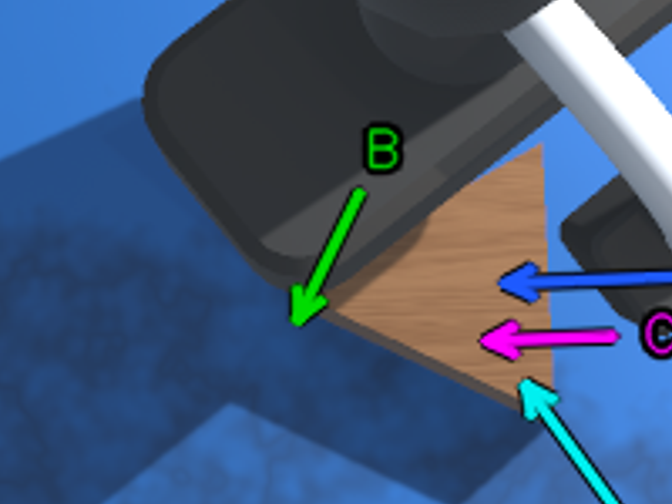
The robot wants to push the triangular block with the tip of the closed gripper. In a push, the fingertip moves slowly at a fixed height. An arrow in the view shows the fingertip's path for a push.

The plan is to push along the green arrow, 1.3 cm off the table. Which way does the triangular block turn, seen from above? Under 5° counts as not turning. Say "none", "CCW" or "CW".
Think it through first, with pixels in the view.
The push goes from (359, 193) to (297, 319).
In the view, it goes mostly down.
The center of mass is at (460, 289).
The push's line passes left of the center of mass.
Pushing down, left of the center of mass, turns it counterclockwise.
Answer: CCW
